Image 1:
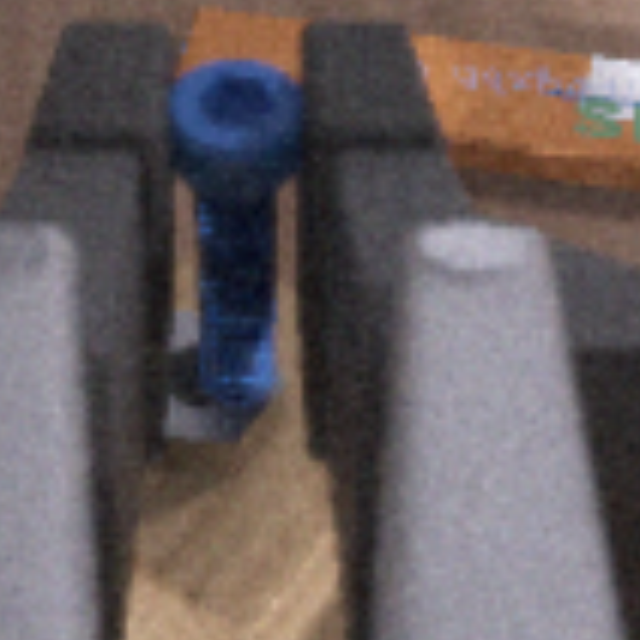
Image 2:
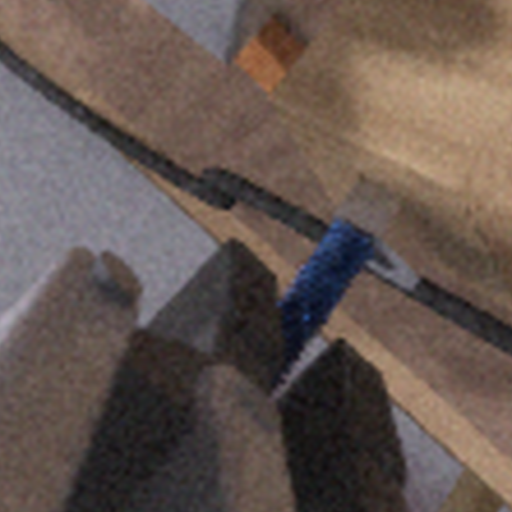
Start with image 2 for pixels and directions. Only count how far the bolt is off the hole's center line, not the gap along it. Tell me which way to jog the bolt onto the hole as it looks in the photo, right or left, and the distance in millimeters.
Right, 2.5 millimeters

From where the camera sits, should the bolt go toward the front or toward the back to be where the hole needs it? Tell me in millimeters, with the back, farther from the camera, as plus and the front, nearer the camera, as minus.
+1.0 mm

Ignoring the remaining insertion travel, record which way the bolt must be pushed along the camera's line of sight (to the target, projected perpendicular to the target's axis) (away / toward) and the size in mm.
Away, 1.0 mm

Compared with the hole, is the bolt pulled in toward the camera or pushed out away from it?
Pulled in
